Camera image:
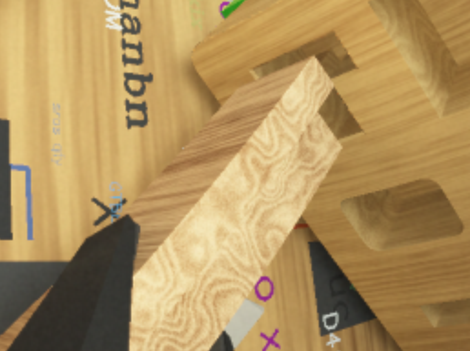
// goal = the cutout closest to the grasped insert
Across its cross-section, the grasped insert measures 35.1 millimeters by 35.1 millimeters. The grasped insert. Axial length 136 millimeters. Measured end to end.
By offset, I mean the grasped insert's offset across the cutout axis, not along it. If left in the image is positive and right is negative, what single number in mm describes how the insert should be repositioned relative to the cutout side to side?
-1.6 mm
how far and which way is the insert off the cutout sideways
1.6 mm left
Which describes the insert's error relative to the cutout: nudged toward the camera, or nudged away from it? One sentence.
It's nudged away from the camera.
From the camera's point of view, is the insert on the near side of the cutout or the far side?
The far side.
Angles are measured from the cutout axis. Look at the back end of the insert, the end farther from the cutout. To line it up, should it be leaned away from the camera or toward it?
Toward it
